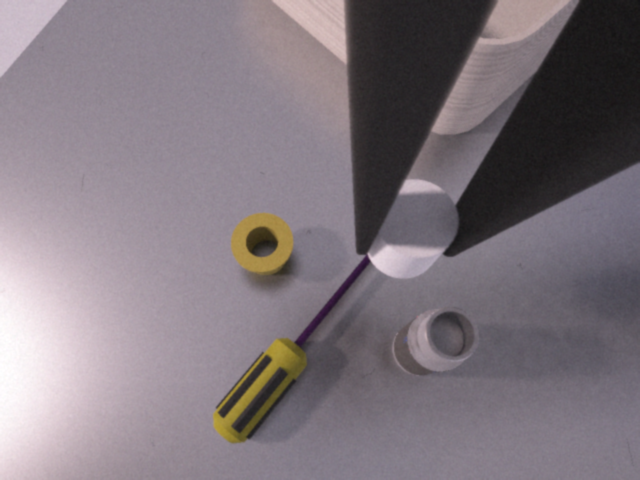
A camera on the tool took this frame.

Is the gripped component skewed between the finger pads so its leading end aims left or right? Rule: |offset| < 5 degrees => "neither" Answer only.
neither
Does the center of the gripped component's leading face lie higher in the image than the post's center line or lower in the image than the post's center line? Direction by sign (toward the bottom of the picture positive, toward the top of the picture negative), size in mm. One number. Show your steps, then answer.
Leading end at [401, 244], post at [452, 333]
Gap along the axis ≈ 17.4 mm
Pushed straight on, it lands at [391, 261]
Its miss has a component of 72.4 px toward the top of the picture
Scale that way ≈ 3.16 px/mm
Offset = 72.4 / 3.16 = 22.9 mm
Answer: -22.9
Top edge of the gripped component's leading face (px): [399, 211]
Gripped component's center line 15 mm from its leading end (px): [411, 225]
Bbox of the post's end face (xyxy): [425, 306, 479, 361]
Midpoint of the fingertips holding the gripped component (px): [404, 242]
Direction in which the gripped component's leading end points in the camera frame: [-0.01, 0.32, 0.95]
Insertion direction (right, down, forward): [-0.01, 0.32, 0.95]
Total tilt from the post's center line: 0 degrees
